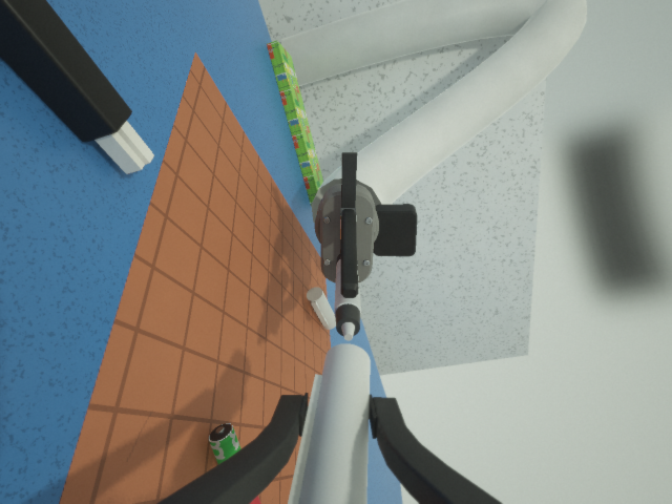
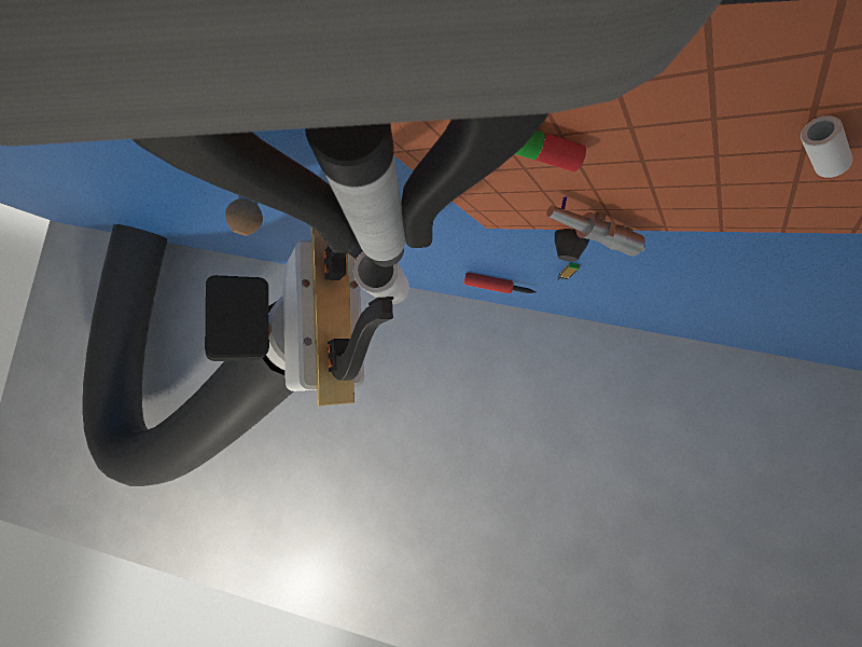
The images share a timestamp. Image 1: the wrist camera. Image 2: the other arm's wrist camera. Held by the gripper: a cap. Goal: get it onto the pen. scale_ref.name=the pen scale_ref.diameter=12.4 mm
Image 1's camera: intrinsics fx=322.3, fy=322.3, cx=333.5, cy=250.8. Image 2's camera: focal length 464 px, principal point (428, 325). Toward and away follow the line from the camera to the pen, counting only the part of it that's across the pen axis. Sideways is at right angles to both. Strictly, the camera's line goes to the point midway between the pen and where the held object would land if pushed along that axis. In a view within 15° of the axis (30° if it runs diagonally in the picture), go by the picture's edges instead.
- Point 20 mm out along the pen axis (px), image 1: (349, 371)
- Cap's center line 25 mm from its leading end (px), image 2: (384, 279)
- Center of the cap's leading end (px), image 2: (375, 270)
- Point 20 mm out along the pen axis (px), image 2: (392, 270)
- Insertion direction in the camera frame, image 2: [0.00, -0.13, -0.99]
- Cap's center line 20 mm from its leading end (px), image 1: (342, 406)
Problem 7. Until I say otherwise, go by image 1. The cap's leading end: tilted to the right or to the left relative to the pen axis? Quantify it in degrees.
5° right
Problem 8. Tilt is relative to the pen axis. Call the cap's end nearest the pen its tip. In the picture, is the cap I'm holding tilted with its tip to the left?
No
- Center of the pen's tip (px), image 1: (348, 337)
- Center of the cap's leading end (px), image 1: (347, 360)
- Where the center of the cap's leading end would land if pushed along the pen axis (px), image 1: (347, 325)
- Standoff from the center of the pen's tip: 0.0205 m
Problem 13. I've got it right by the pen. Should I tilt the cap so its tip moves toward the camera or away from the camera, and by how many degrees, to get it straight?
Tip away from the camera, 2°
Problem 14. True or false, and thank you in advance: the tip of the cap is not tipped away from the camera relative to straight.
True
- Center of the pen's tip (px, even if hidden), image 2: (388, 255)
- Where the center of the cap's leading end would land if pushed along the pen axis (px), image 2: (368, 254)
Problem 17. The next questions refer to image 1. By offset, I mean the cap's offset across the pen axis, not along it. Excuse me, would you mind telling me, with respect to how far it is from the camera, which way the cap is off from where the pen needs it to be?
Too near the camera
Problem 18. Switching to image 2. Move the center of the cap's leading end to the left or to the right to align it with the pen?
Right
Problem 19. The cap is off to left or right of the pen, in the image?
Left
